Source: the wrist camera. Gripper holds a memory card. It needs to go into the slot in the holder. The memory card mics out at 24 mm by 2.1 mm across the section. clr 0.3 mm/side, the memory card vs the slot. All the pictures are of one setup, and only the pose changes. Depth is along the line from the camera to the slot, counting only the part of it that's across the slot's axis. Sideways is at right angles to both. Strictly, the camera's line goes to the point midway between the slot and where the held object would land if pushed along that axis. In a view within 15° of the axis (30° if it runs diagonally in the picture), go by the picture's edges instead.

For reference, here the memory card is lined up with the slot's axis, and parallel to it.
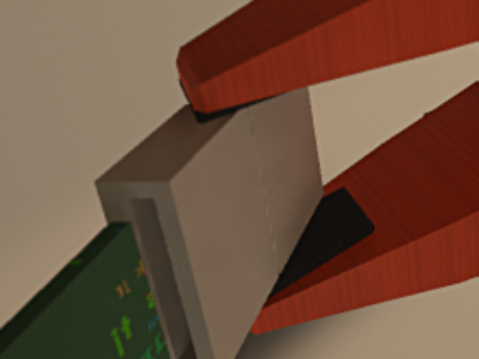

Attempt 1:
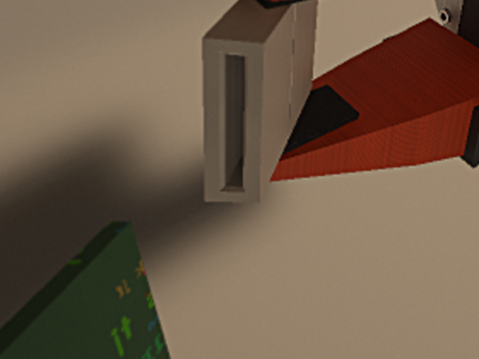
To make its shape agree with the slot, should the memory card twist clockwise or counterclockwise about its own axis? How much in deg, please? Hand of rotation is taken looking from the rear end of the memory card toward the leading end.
Clockwise, 12°
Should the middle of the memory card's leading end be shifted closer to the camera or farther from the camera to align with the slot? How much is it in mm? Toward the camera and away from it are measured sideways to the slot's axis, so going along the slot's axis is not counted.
Closer, 5 mm
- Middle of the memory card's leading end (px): [148, 308]
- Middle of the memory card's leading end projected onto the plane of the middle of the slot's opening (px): [236, 154]

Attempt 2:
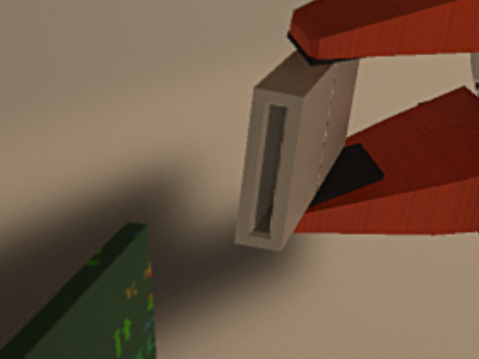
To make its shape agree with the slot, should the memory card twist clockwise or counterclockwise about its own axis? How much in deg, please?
Clockwise, 4°
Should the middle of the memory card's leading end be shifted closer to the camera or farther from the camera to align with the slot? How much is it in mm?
Farther, 3 mm
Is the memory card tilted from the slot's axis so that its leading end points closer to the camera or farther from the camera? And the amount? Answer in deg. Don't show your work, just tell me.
Closer, 4°
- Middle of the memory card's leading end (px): [145, 308]
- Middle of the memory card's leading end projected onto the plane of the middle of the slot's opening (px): [270, 155]

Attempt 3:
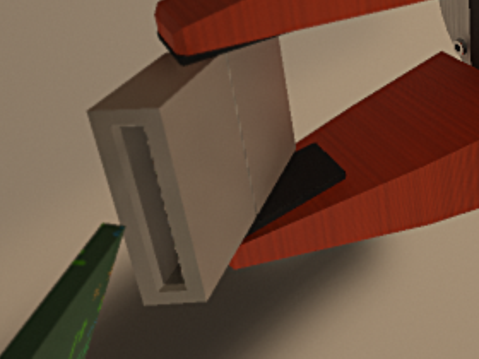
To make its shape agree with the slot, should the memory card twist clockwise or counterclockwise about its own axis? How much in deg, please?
Counterclockwise, 24°
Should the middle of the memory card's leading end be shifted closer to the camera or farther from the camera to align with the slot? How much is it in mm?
Closer, 4 mm
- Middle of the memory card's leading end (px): [88, 310]
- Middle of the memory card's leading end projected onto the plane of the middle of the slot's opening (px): [145, 240]

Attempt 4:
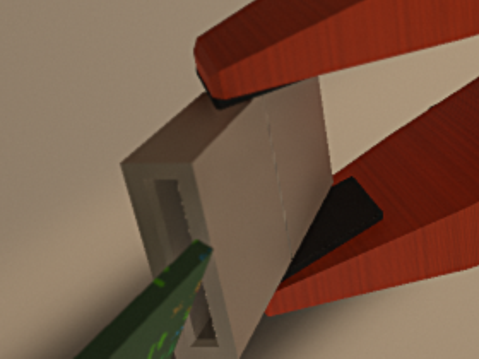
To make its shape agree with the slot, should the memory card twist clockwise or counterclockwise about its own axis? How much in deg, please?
Counterclockwise, 27°
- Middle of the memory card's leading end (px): [179, 313]
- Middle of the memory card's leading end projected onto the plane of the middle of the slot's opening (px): [207, 273]

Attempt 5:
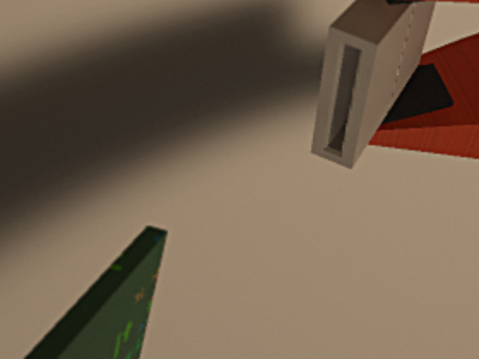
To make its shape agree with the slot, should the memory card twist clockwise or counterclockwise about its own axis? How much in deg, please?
Counterclockwise, 2°
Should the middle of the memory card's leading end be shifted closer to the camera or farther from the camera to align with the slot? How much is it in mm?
Closer, 5 mm
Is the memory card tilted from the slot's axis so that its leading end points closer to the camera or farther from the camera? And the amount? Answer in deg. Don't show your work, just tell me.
Farther, 14°
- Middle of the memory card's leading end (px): [141, 308]
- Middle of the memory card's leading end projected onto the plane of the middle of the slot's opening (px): [311, 106]

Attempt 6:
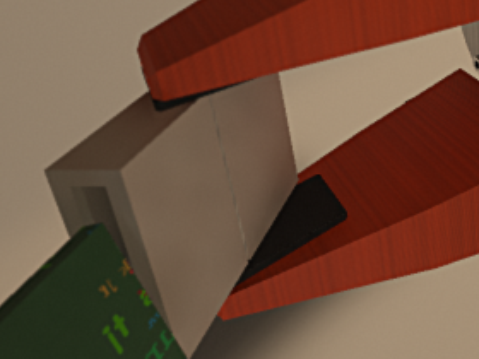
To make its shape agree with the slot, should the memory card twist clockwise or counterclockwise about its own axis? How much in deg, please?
Clockwise, 13°
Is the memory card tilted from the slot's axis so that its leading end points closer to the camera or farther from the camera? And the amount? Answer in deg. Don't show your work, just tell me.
Farther, 2°
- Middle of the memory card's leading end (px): [147, 307]
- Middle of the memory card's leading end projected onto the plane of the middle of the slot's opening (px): [162, 286]

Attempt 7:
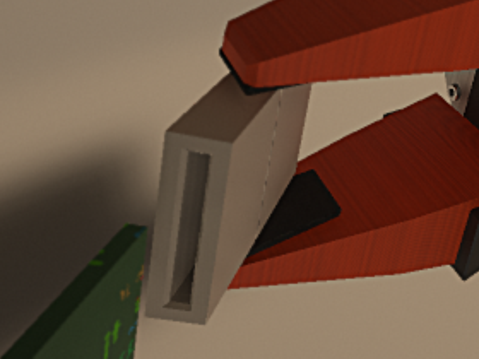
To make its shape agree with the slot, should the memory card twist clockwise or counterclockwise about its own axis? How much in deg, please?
0°
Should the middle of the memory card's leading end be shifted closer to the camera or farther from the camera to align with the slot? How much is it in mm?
0 mm
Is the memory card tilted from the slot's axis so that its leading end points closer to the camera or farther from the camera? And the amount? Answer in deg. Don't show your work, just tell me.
0°
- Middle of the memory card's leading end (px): [129, 311]
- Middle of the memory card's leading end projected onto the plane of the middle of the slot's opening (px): [187, 235]
